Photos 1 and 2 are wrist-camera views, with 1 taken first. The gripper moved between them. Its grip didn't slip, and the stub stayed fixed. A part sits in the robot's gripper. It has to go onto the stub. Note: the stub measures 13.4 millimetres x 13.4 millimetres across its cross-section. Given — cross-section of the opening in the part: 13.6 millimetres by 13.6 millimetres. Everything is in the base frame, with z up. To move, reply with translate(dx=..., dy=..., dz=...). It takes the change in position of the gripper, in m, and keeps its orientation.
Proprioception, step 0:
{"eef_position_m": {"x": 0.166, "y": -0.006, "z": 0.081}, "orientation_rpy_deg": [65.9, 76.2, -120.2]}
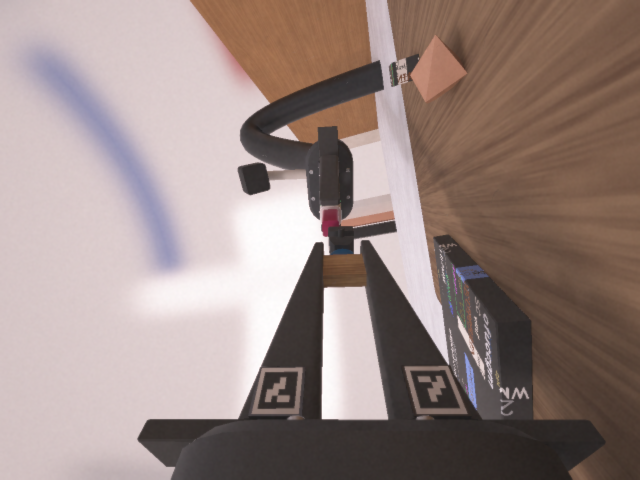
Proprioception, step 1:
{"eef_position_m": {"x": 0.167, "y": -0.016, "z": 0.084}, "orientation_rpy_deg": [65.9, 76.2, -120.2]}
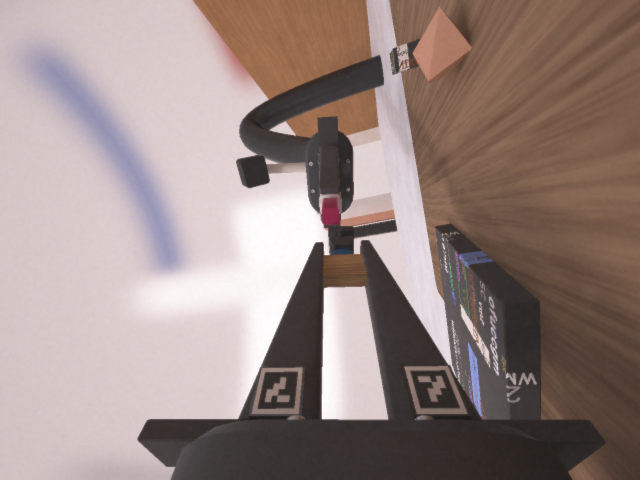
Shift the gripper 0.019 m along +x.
translate(dx=0.019, dy=0.000, dz=0.000)
